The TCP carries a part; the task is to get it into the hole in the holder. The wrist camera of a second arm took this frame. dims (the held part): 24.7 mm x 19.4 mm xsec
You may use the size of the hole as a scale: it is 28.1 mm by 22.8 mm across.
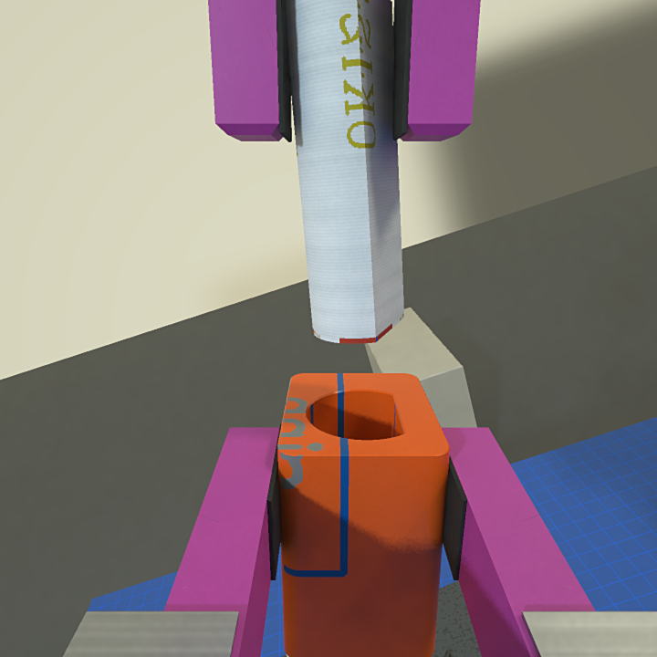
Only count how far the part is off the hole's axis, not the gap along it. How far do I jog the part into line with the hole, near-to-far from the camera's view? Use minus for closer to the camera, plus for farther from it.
-2 mm
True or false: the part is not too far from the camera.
False
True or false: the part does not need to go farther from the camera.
True
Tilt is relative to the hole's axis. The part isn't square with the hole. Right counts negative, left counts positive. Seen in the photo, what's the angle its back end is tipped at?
5°
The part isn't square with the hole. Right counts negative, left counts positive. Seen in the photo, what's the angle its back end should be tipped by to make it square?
-5°
